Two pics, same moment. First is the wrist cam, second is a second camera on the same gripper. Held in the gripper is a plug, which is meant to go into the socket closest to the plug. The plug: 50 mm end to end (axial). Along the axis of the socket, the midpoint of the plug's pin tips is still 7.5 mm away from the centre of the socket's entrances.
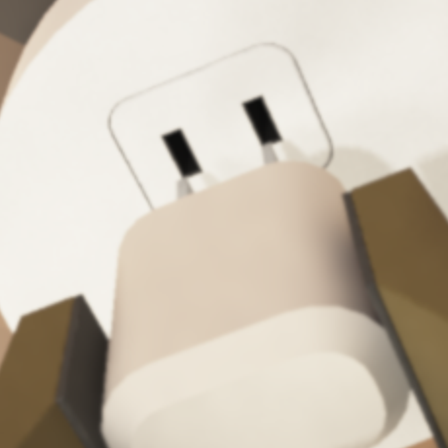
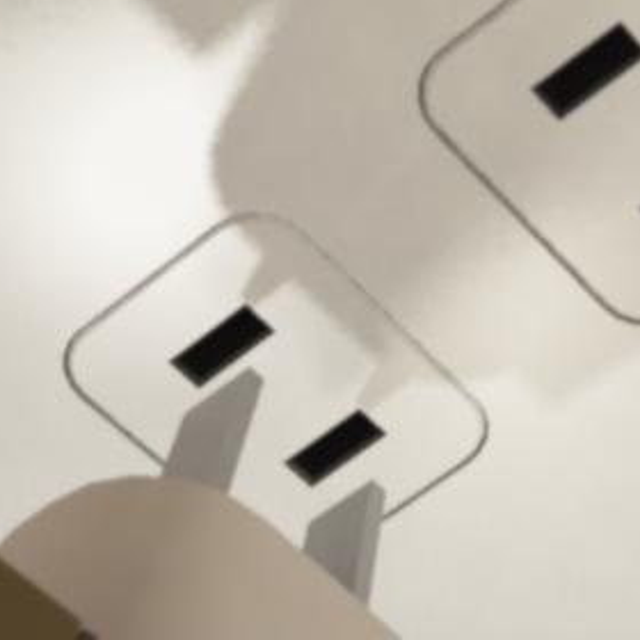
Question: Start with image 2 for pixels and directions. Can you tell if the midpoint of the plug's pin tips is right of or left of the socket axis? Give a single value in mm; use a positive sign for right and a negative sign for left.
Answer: 1.5
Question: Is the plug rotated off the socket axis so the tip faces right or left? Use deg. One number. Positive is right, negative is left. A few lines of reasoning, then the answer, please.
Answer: Tip at [287, 449]
10 mm back along its center line: [257, 561]
If it were straight, that would be at [261, 561]
The difference has a component of 3.5 px left
At about 15.8 px/mm, that's 3.5 / 15.8 = 0.2 mm
Its tail end leans asin(0.2 / 10) = 1° that way, so its tip points right
Answer: 1
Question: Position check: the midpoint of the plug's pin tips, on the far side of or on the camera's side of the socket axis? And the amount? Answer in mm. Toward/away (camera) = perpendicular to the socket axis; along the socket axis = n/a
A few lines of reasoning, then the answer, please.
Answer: Image 2: tip at [287, 449], socket at [279, 398]
Image 1: tip at [232, 178], socket at [221, 138]
Let g be the gap along the axis, d the offset away from image 2's camera, and s the offset to the right in image 2
s ≈ 1.5 mm
In image 2 it looks 3.2 mm out along the axis: 0.65 g + 0.76 d - 0.01 s = 3.2
In image 1 it looks 5.8 mm out along the axis: 0.47 g - 0.51 d + 0.72 s = 5.8
Solving: g = 7.6 mm, d = -2.3 mm
Answer: 2.3 mm to the camera's side
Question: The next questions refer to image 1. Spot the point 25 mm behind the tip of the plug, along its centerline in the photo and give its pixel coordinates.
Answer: [242, 280]
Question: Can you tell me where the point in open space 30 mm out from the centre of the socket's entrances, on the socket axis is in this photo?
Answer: [231, 255]
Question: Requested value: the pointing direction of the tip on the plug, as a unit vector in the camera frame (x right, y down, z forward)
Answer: [-0.03, -0.41, 0.91]
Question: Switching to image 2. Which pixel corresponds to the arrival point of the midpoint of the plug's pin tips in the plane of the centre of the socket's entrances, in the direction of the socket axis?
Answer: [304, 379]
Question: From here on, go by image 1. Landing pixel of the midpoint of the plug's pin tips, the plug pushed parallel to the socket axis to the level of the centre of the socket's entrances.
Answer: [229, 152]
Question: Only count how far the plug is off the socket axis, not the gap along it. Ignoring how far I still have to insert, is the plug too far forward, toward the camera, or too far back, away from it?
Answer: It's too far back.
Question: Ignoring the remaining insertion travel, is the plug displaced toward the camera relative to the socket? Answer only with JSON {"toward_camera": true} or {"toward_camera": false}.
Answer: {"toward_camera": false}
